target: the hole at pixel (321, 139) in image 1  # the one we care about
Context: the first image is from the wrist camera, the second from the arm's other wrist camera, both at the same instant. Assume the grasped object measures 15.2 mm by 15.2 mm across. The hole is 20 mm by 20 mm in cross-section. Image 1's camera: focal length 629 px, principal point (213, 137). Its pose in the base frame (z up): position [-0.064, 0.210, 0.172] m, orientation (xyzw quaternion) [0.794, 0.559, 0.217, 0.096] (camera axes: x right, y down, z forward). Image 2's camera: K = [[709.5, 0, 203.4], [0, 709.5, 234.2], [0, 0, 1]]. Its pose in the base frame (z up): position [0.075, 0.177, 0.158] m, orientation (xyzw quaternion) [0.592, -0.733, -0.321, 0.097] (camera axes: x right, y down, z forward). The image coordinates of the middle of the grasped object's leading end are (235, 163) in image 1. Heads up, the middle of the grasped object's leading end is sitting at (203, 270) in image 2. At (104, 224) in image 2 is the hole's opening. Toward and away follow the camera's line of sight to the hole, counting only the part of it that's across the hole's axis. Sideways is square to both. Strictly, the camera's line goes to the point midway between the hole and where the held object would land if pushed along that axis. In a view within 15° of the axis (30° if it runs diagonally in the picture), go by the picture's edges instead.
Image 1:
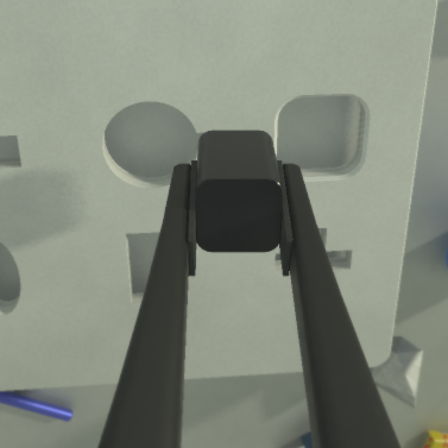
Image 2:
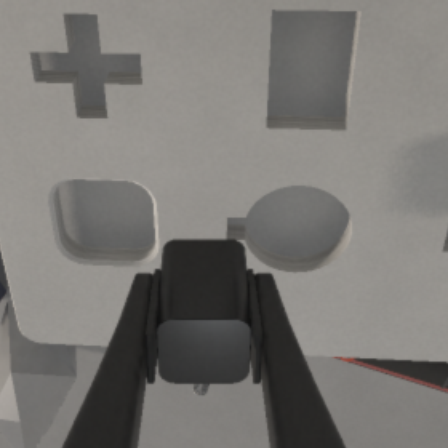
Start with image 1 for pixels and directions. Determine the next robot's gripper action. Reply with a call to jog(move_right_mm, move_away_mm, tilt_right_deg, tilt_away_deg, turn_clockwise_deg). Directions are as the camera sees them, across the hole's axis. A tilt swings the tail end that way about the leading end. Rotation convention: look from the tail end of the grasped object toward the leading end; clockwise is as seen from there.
jog(19.2, 8.4, 4, 1, -1)

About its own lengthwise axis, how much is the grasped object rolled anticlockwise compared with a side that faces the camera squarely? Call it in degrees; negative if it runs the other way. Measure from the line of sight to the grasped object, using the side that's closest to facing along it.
-4.3
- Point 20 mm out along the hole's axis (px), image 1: (344, 180)
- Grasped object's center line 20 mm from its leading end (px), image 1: (238, 214)
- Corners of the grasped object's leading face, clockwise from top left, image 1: (197, 129), (273, 129), (270, 195), (198, 195)
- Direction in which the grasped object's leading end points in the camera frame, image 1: [0.00, -0.41, 0.91]
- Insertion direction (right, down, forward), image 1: [-0.07, -0.41, 0.91]
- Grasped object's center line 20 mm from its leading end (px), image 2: (203, 349)
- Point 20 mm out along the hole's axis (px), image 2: (84, 290)
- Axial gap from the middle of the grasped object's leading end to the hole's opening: 12 mm
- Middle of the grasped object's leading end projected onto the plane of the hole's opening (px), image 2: (208, 231)
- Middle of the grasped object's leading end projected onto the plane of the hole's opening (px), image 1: (229, 139)
